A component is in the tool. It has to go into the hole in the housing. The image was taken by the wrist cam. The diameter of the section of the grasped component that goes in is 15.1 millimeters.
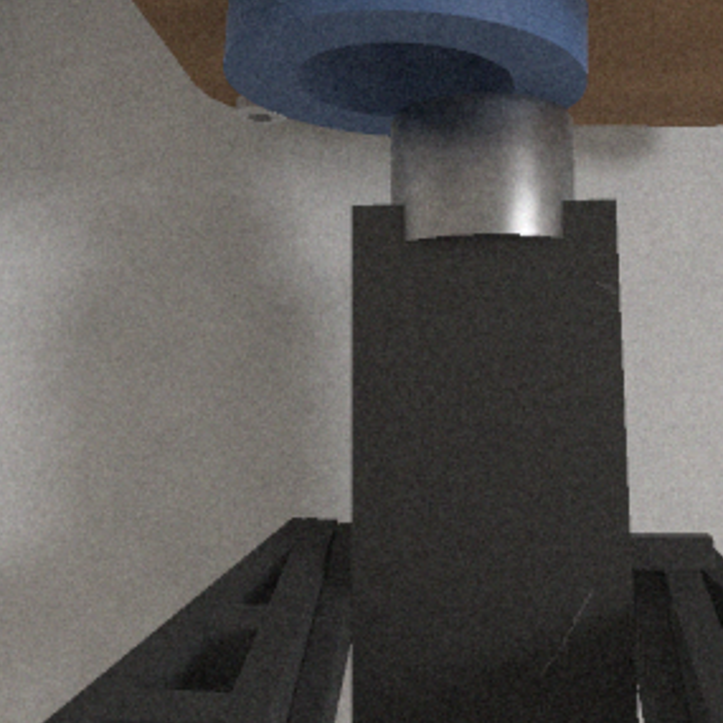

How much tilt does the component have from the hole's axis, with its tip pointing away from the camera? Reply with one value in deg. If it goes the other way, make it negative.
-3
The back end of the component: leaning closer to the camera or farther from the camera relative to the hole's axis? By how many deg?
Farther, 3°
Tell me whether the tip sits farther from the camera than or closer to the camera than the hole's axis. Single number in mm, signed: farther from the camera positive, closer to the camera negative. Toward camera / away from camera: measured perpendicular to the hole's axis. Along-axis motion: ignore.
5.5
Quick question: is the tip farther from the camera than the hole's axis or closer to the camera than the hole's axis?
Farther
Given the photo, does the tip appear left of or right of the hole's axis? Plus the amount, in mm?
Right, 6.2 mm
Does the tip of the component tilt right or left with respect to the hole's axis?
Left
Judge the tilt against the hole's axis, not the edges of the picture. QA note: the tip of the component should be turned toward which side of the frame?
Right
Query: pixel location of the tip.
(480, 116)
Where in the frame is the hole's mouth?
(405, 83)
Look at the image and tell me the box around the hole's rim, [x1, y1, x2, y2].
[295, 42, 513, 118]
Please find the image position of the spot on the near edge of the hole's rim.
(402, 42)
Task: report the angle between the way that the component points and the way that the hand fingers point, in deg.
63°
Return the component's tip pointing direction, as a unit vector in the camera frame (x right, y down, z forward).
[-0.01, -0.98, 0.18]
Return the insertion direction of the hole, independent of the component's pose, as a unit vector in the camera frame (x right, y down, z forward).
[0.04, -0.97, 0.23]
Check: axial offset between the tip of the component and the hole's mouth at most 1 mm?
Yes
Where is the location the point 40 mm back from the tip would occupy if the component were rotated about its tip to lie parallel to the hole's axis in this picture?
(467, 624)
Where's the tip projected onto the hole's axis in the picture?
(404, 92)
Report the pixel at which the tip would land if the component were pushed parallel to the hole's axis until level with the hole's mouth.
(481, 108)
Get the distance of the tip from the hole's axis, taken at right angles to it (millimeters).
8.3 mm
